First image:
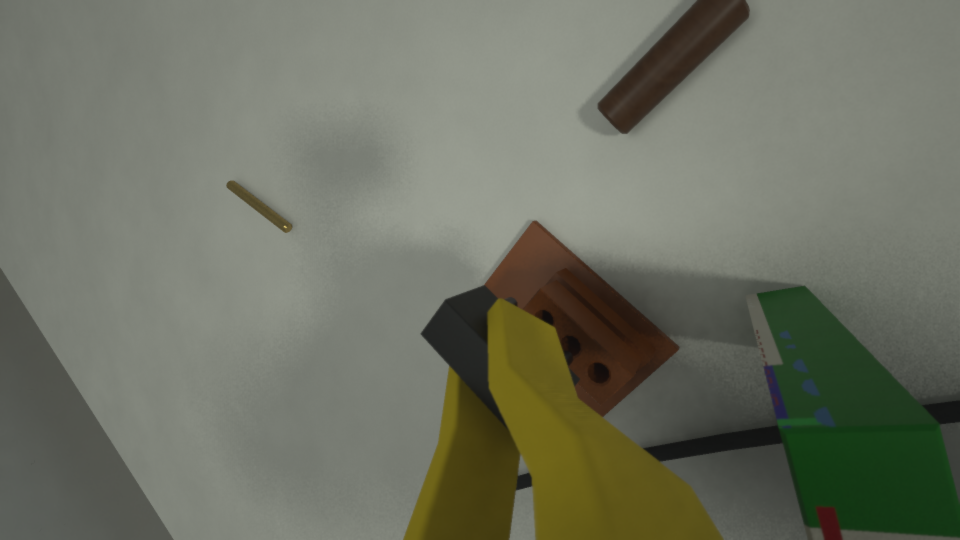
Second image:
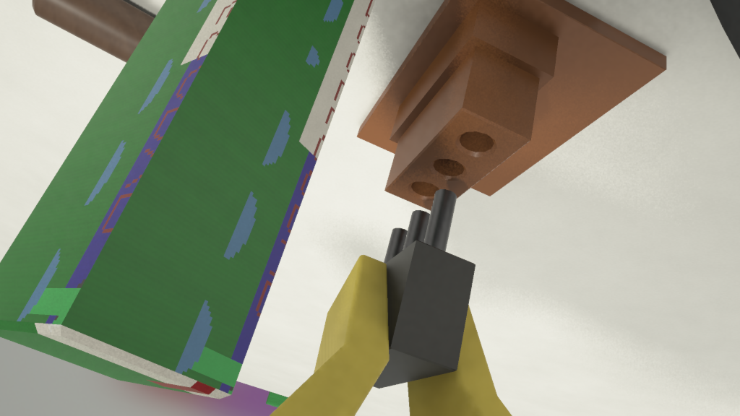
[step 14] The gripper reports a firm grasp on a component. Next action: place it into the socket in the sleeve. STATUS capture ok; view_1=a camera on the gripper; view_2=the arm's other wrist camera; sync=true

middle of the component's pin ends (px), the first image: (537,330)
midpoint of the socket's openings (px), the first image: (569,346)
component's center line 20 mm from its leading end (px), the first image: (511,349)
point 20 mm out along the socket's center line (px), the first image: (548,367)
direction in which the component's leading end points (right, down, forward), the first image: [0.48, -0.14, 0.86]
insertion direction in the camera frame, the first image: [0.48, -0.14, 0.86]
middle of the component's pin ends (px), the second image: (421,215)
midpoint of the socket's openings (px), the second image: (448,169)
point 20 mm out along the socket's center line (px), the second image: (430,248)
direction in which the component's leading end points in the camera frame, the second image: [0.25, -0.85, 0.46]
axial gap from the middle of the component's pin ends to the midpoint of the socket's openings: 7.5 mm
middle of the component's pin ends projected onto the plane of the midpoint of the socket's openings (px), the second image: (428,188)
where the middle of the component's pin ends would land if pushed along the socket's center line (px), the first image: (546,324)

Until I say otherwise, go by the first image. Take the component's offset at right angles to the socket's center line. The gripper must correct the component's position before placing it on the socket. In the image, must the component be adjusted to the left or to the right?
To the right

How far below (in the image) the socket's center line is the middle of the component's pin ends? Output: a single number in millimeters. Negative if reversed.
-6.3

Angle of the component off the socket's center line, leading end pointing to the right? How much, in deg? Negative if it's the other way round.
0.0

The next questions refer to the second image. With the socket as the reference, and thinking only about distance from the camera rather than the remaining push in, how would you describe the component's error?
Further from the camera than the target

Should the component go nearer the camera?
Yes

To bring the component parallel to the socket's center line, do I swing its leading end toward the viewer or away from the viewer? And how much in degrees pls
0.0°

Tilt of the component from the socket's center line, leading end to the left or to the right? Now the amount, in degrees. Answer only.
0.0°
